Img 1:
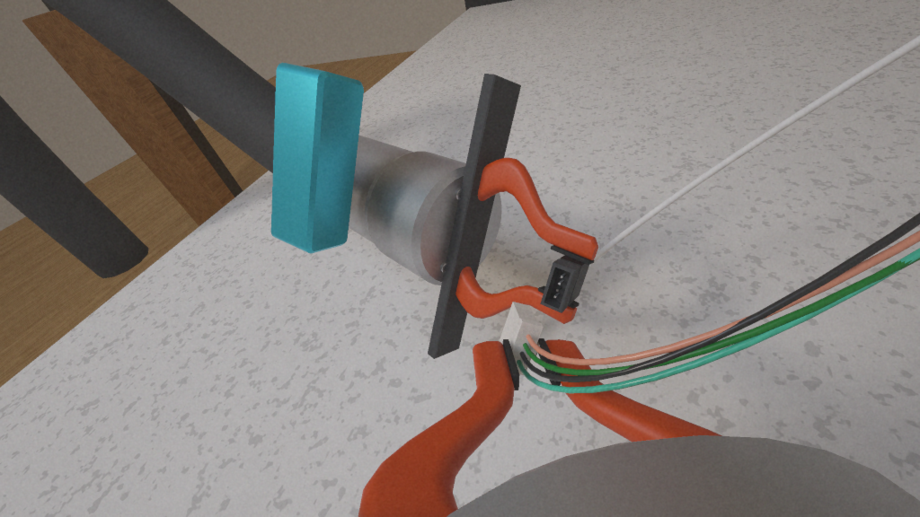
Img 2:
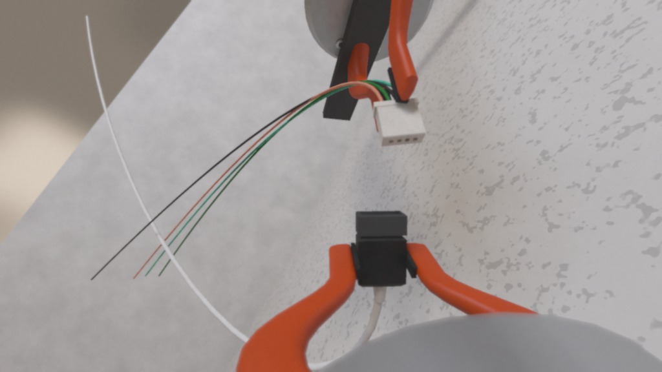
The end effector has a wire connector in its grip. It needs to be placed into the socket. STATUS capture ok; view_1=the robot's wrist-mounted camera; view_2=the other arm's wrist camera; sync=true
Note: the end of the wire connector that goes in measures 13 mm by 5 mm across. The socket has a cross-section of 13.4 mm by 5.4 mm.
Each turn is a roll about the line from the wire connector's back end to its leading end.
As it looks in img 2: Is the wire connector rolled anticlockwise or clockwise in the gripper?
Anticlockwise
